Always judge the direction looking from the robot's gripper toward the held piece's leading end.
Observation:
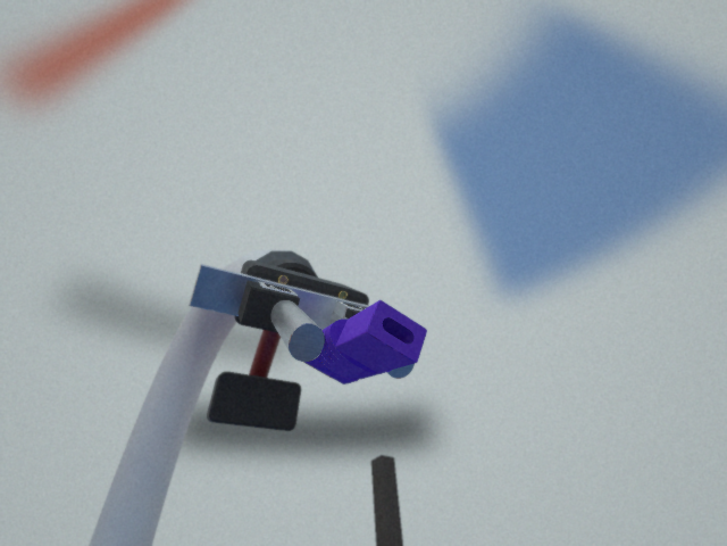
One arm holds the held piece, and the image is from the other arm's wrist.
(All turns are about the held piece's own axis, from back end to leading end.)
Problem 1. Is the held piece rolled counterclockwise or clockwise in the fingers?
Counterclockwise
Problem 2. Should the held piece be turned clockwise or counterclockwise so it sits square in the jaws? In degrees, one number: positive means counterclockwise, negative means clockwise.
-18.8
